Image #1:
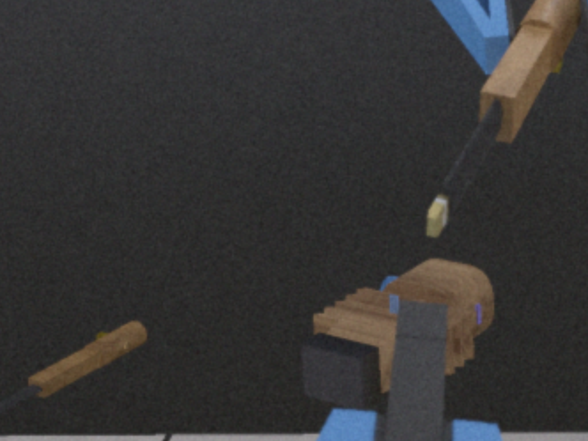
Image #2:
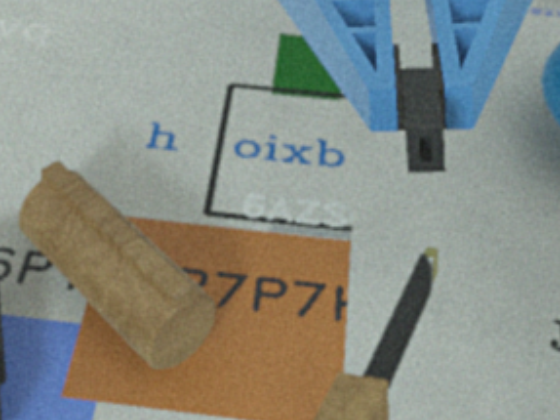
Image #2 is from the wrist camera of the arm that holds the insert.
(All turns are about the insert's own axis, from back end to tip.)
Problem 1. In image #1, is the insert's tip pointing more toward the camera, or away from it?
Toward
